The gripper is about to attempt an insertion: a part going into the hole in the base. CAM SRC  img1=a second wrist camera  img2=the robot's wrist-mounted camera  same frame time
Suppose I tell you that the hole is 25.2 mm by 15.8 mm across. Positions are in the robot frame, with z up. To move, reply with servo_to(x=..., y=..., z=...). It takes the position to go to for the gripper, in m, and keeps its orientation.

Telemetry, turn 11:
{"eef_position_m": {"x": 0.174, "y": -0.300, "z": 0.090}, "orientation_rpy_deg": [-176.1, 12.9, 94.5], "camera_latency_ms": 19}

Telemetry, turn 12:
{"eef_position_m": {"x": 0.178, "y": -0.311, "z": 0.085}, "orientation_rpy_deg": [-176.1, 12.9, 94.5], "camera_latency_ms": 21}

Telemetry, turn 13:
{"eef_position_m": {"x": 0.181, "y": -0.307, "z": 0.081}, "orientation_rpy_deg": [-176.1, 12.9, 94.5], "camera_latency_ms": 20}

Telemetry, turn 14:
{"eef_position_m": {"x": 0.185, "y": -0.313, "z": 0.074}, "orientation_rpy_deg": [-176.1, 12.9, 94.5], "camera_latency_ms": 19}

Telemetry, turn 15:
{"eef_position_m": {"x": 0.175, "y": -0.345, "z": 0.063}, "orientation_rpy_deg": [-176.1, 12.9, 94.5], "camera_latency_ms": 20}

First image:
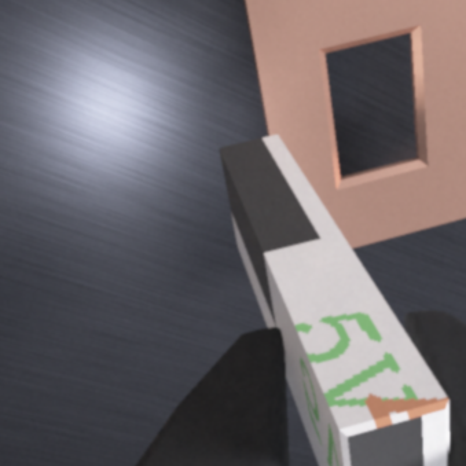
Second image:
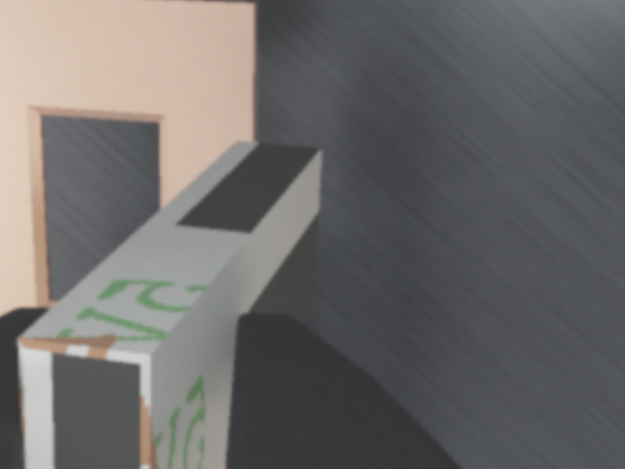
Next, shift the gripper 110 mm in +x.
servo_to(x=0.285, y=-0.345, z=0.063)
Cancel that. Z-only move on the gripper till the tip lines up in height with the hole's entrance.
servo_to(x=0.175, y=-0.345, z=0.053)
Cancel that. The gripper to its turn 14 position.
servo_to(x=0.185, y=-0.313, z=0.074)
